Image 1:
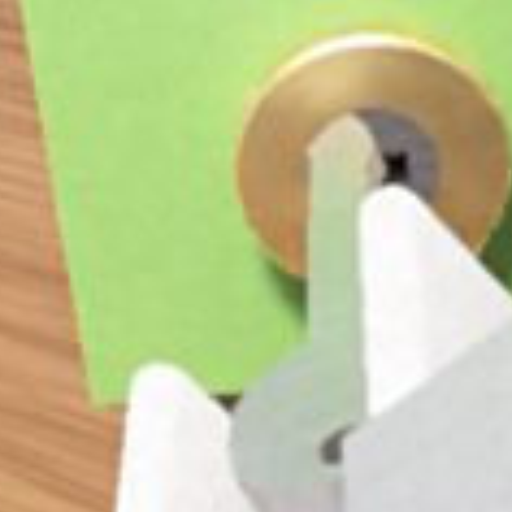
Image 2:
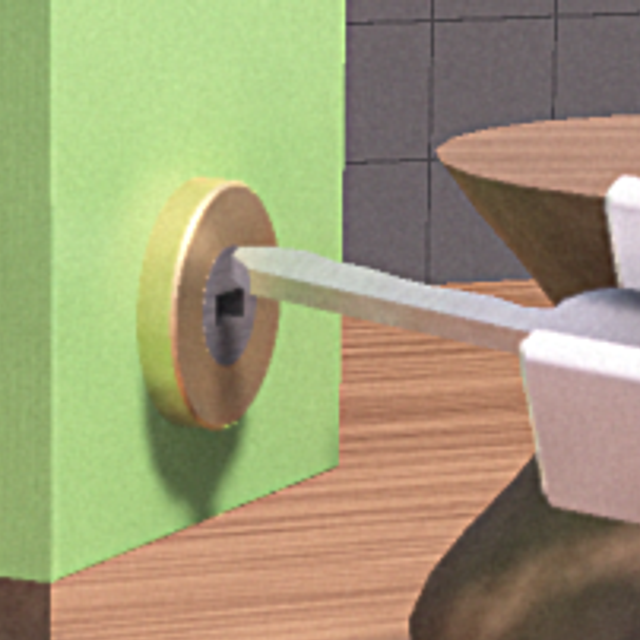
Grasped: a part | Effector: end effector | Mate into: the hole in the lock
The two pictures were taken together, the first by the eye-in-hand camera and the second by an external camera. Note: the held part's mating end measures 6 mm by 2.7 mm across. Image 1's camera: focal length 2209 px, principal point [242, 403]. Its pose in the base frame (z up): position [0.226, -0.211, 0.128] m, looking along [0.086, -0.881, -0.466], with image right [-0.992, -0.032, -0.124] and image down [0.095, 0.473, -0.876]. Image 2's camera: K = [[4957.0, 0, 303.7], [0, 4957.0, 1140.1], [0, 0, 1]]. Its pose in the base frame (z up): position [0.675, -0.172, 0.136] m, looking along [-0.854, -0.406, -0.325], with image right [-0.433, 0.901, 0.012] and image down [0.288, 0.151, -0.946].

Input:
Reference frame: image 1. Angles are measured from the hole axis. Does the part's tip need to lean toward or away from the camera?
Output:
It needs to lean away from the camera.

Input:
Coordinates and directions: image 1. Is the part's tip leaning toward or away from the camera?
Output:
It's leaning toward the camera.

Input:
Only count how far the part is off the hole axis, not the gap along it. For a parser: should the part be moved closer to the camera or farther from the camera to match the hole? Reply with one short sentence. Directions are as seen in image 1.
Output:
It should be moved farther from the camera.

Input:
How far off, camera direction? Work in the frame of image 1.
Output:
5 mm too close to the camera.

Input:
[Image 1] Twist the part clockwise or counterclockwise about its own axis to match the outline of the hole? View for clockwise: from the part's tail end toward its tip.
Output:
clockwise

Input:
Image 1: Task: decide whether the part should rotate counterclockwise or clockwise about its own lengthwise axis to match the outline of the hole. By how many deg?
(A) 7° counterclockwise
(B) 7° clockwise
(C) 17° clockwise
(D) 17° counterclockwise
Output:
C

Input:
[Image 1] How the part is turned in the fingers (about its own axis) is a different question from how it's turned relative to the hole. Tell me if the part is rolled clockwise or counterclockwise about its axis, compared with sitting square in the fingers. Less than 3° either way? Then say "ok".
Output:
clockwise

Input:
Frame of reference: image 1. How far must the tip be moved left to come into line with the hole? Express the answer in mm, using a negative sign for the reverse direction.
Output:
-2
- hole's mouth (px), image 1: [372, 172]
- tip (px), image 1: [347, 131]
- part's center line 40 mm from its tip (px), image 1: [353, 394]
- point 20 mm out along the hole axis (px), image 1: [377, 267]
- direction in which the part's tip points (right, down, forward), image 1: [0.03, -0.57, 0.82]
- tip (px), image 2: [237, 262]
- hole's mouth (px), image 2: [229, 306]
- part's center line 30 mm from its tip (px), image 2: [509, 323]
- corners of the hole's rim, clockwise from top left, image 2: [215, 295], [243, 286], [243, 317], [215, 326]
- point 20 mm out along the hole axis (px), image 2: [411, 323]
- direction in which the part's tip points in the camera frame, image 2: [-0.89, -0.26, 0.37]
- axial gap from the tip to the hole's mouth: 2 mm
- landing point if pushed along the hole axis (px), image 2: [222, 261]
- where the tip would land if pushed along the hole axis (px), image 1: [347, 124]

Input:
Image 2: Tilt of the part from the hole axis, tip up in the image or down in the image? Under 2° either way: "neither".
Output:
up

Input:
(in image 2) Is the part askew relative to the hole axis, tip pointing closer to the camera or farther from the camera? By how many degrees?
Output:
closer, 1°

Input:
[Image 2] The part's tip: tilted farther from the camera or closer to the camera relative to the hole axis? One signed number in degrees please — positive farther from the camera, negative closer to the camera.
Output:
-1
